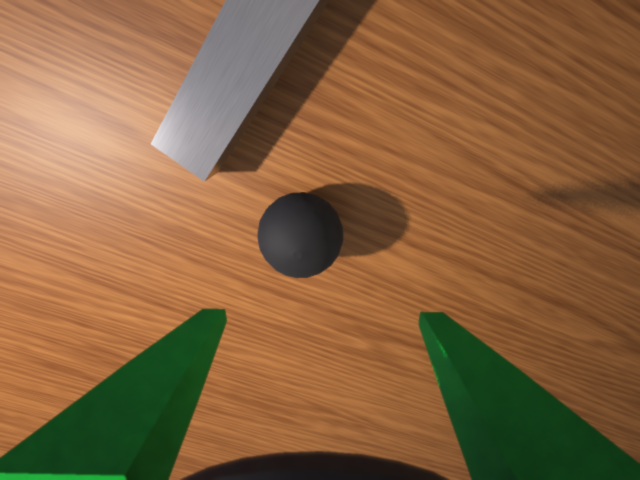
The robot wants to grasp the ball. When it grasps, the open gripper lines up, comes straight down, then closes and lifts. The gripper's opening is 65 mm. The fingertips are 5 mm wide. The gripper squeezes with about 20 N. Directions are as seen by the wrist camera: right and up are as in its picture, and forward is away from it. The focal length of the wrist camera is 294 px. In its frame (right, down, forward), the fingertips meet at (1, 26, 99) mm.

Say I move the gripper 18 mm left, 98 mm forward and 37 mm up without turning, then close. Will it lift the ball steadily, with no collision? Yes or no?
No

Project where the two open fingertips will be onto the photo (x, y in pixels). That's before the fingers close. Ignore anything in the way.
(245, 222) and (342, 223)

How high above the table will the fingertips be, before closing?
44 mm

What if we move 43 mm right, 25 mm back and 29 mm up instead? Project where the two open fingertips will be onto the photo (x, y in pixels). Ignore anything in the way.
(363, 223) and (623, 225)

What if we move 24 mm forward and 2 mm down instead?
(244, 305) and (399, 308)

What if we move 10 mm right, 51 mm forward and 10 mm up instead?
(277, 269) and (404, 270)
